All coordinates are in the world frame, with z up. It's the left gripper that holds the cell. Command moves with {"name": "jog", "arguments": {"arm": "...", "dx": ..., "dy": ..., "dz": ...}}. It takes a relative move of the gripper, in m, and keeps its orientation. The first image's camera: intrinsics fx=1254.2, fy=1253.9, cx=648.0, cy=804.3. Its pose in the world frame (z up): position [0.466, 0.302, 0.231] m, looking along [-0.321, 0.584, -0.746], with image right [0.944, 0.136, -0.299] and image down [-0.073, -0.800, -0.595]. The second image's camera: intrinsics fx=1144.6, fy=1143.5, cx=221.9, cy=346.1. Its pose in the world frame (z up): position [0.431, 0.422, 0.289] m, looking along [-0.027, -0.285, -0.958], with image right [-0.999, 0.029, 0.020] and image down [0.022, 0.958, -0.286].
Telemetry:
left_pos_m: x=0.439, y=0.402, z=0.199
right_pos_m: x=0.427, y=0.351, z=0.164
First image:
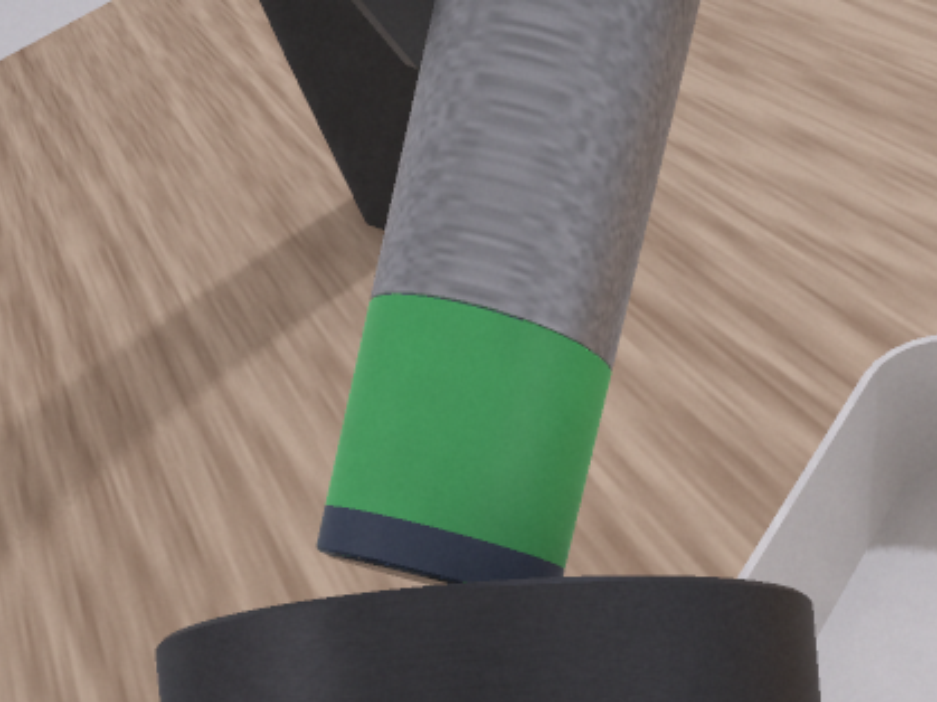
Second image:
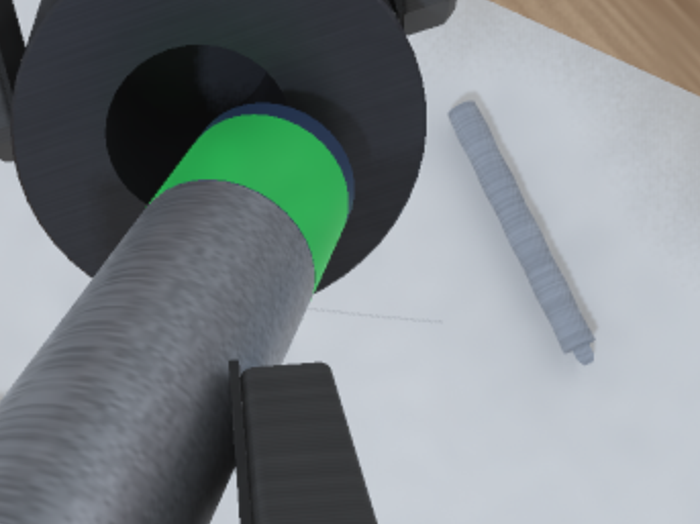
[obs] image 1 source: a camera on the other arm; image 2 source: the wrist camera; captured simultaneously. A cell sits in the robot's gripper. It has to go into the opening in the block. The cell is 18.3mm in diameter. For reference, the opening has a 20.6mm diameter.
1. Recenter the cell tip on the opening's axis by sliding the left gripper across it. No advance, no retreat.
{"name": "jog", "arguments": {"arm": "left", "dx": 0.008, "dy": -0.002, "dz": 0.003}}
